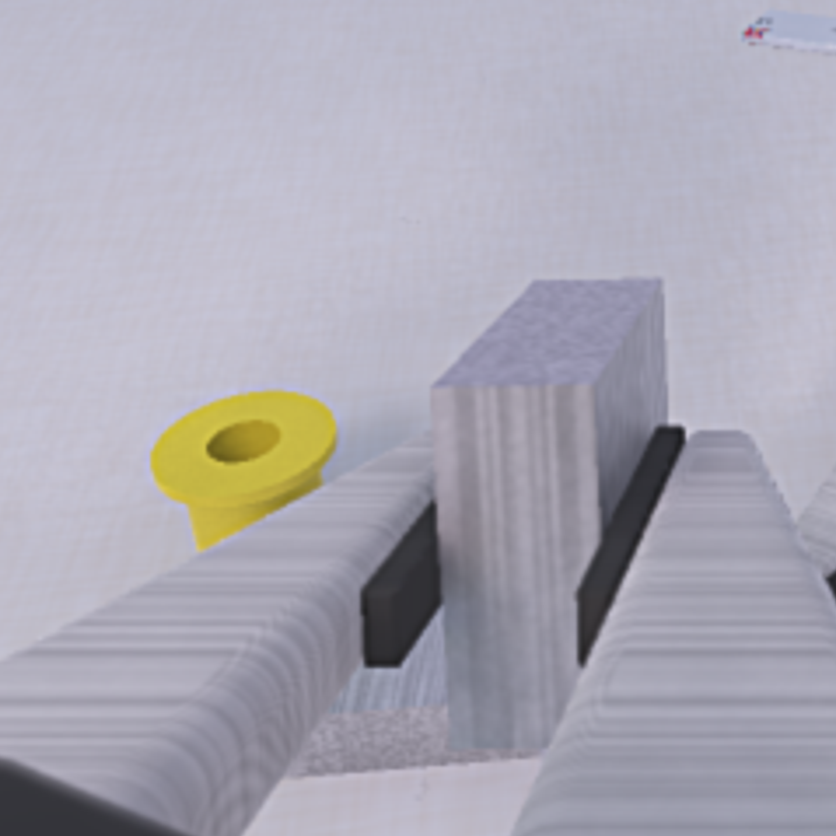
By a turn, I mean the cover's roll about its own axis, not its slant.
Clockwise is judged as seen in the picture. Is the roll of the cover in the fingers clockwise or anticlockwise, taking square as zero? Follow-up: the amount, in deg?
1° anticlockwise
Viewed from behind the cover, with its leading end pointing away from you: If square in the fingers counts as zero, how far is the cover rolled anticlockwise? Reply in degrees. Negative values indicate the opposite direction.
1
